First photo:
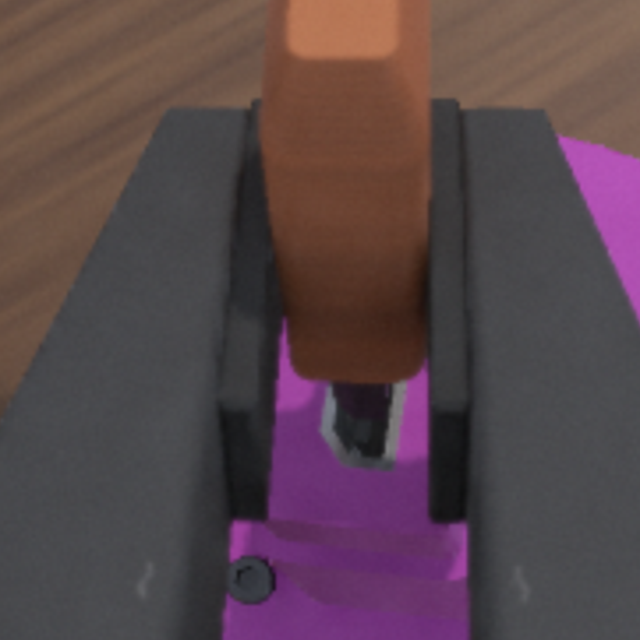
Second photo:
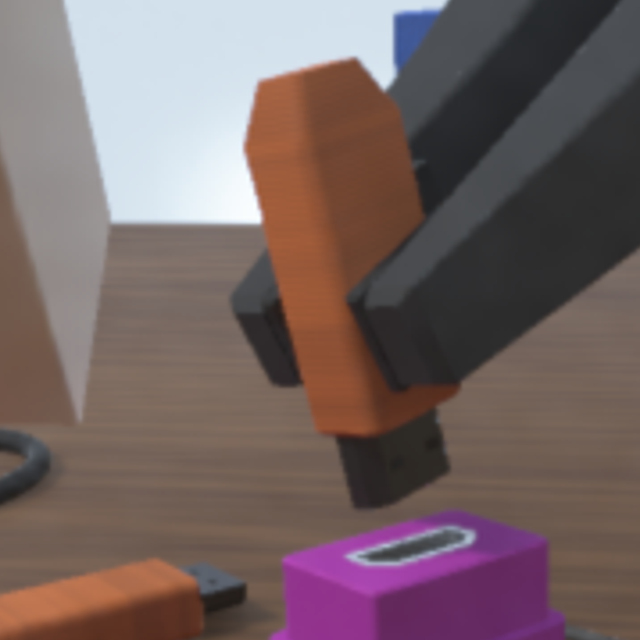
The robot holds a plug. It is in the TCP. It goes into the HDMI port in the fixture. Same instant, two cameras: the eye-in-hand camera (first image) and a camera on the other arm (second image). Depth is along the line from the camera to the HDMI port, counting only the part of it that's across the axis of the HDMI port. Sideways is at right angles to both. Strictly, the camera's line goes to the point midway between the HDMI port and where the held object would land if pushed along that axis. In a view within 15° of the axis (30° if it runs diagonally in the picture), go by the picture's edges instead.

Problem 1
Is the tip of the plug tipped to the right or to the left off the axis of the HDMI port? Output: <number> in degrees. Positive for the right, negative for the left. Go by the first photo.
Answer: -11
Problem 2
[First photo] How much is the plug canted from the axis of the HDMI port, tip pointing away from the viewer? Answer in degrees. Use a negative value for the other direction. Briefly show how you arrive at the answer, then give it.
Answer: Tip at (361, 345)
30 mm back along its center line: (351, 146)
If it were straight, that would be at (289, 202)
The difference has a component of 26.7 px away from the viewer
At about 13.21 px/mm, that's 26.7 / 13.21 = 2.0 mm
Its back end leans asin(2.0 / 30) = 4° that way, so its tip points toward the viewer
Answer: -4
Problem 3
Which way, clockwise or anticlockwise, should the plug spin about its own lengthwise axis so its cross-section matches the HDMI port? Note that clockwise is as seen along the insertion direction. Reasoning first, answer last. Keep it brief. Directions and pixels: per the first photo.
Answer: Across its tip, its midline runs from (333, 345) to (388, 345)
Matched to the HDMI port, that would run from (334, 342) to (388, 349)
So it's rolled about 9° anticlockwise
Answer: clockwise
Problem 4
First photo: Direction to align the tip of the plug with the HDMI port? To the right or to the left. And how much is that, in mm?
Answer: 0.7 mm left
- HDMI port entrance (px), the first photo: (368, 378)
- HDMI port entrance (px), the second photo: (417, 547)
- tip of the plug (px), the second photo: (408, 488)
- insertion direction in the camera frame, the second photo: [0.02, 0.93, 0.35]
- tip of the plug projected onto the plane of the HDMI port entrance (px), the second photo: (410, 547)
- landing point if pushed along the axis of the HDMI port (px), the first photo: (374, 371)
